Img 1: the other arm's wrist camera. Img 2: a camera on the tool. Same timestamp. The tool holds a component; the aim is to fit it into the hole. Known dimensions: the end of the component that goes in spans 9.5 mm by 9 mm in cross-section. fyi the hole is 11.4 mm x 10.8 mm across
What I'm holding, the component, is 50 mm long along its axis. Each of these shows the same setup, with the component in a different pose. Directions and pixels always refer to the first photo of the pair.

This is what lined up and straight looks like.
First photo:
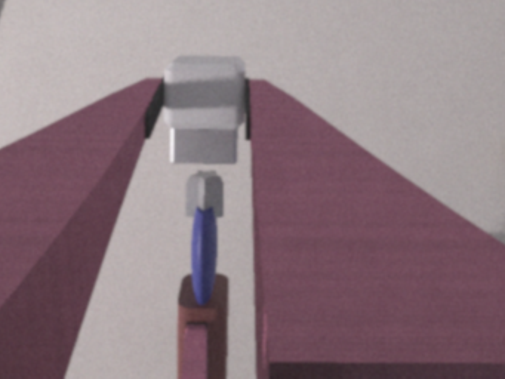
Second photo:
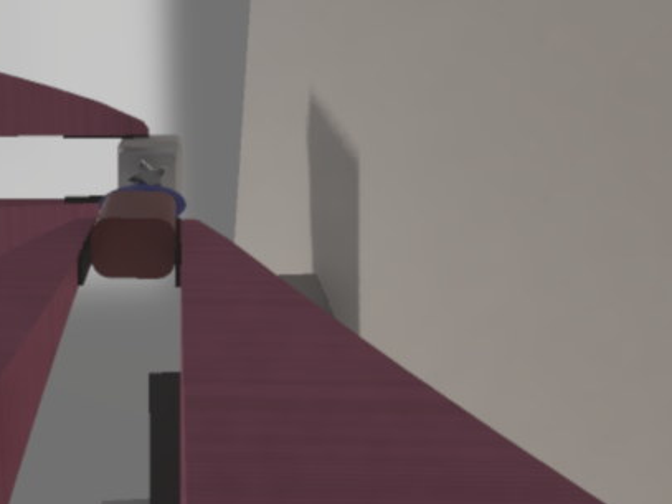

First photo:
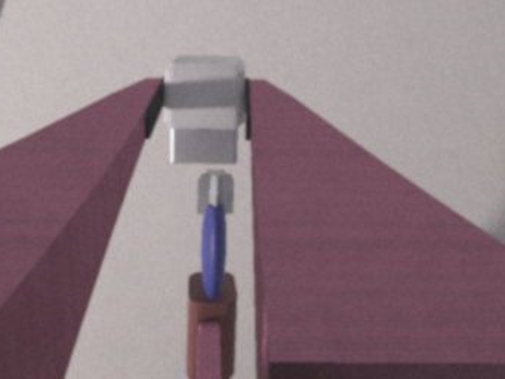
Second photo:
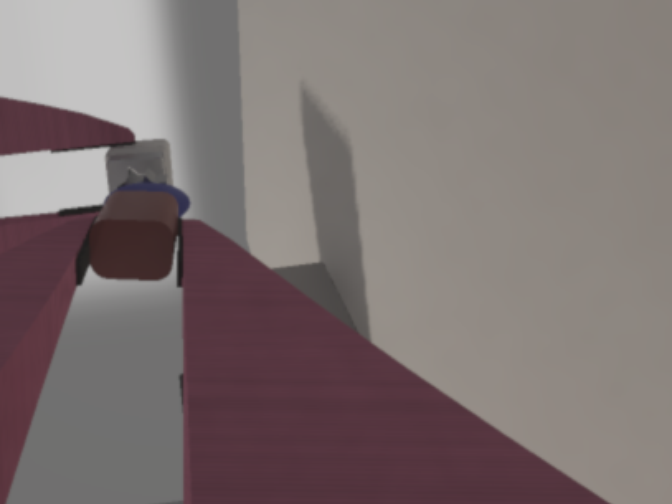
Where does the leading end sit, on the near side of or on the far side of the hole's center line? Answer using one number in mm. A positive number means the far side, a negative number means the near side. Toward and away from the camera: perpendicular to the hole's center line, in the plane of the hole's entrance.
5

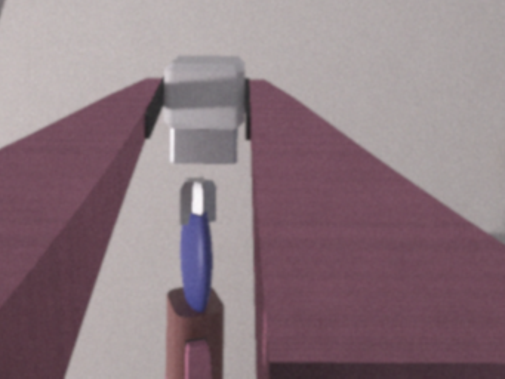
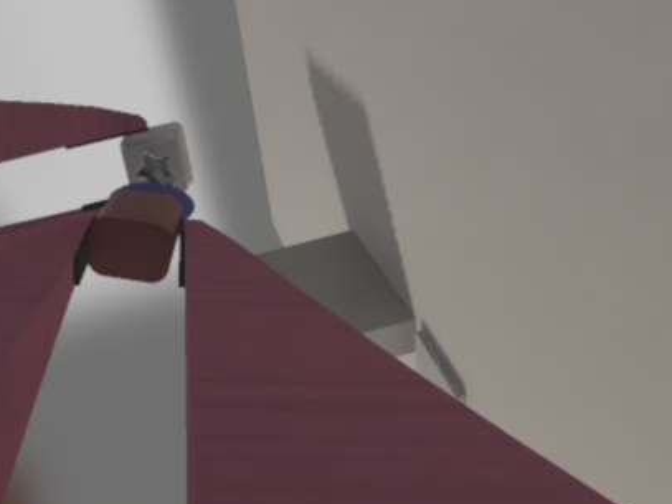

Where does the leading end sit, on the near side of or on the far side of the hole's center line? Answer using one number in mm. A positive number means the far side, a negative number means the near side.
2
